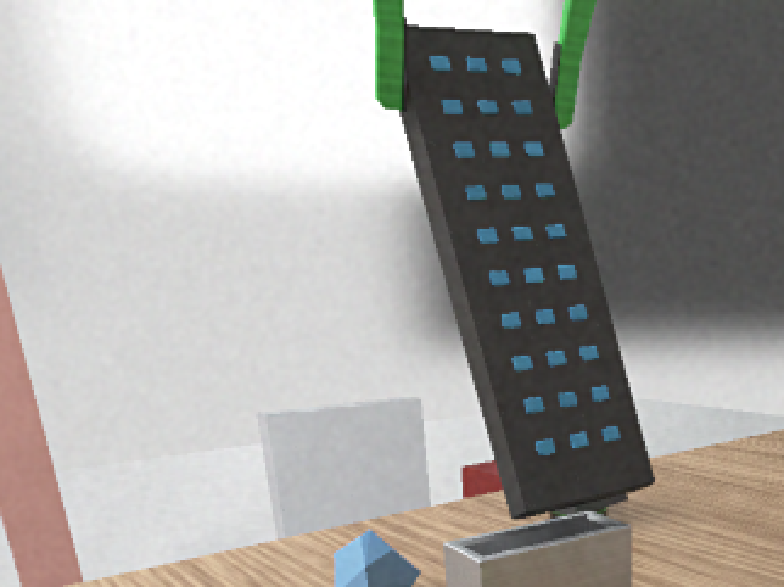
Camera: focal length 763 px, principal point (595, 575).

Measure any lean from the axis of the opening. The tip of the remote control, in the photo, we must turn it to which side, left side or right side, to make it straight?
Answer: left
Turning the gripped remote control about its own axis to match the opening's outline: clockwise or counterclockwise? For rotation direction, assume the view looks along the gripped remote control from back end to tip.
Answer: counterclockwise
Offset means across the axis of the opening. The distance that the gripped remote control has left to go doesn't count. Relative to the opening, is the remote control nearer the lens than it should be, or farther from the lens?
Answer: Farther
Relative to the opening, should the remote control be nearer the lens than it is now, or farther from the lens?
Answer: Nearer
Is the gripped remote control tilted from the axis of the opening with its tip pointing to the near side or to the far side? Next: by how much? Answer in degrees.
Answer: 19 degrees to the near side
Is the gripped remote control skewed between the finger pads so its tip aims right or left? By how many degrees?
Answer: 5 degrees right
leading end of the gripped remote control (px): (585, 502)
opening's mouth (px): (540, 533)
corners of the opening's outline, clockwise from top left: (461, 542), (587, 515), (613, 524), (485, 554)
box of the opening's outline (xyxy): [461, 515, 613, 554]
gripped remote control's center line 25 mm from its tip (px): (562, 419)
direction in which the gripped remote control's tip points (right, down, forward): [0.26, 0.96, 0.03]
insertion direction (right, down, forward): [0.01, 0.94, 0.35]
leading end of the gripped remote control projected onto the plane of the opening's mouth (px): (585, 523)
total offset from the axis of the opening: 16 mm
